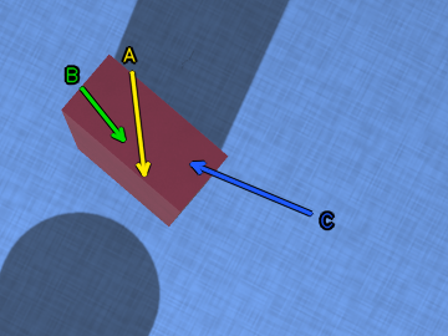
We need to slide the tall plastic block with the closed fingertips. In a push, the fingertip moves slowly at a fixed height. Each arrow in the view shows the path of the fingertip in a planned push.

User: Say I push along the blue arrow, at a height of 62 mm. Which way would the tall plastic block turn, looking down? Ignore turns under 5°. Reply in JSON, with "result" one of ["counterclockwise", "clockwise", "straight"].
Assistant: {"result": "straight"}
